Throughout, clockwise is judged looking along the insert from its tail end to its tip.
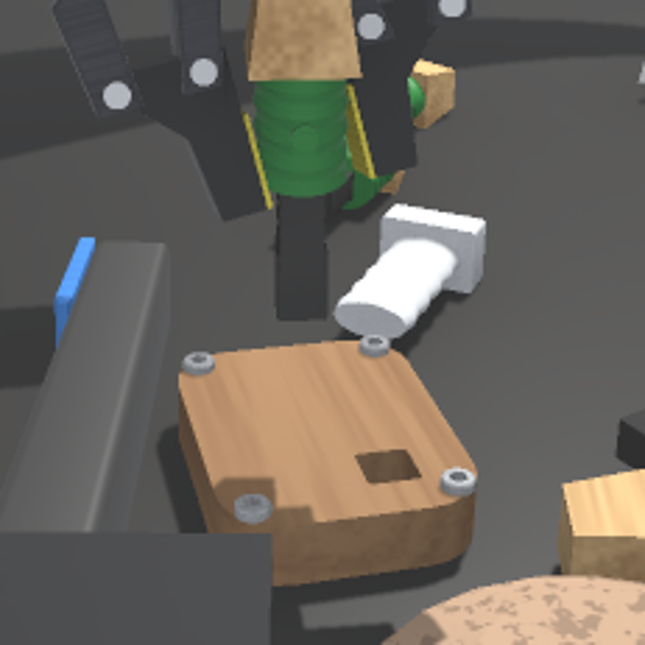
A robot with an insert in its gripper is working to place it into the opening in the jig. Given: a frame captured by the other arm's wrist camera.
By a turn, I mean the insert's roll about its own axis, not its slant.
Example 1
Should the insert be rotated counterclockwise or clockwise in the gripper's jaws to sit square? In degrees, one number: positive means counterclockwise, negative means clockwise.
10
